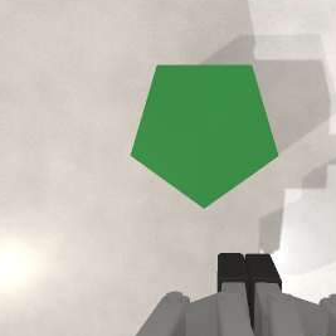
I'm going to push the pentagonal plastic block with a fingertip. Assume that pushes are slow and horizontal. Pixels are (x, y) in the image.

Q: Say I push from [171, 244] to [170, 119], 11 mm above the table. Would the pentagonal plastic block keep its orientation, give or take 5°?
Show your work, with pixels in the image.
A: In the image, it goes mostly up.
The center of mass is at [206, 132].
The push's line passes left of the center of mass.
Pushing up, left of the center of mass, turns it clockwise.
Answer: No
